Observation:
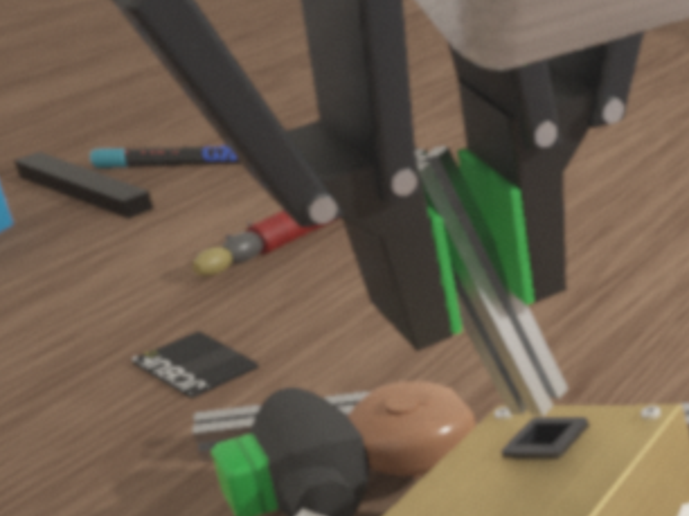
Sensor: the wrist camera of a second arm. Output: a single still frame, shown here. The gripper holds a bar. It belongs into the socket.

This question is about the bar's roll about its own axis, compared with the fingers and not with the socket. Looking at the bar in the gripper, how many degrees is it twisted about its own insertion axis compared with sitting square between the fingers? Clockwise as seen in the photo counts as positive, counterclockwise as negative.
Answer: -24°
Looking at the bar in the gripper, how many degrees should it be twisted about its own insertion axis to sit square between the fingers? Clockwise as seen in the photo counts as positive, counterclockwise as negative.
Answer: 24°
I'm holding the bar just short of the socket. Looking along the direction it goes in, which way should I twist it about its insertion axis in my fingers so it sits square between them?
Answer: Clockwise
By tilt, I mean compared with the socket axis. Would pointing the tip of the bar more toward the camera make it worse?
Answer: No
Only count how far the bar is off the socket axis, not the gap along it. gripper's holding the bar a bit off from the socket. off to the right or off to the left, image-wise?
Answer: to the right
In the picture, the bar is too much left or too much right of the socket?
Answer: Too much right
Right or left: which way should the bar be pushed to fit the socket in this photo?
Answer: It should be pushed to the left.
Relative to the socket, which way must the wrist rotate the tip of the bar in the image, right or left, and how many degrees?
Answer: Left, 8 degrees
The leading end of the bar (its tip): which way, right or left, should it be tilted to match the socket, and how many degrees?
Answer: Left, 8°
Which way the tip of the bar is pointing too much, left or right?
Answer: It points too much to the right.
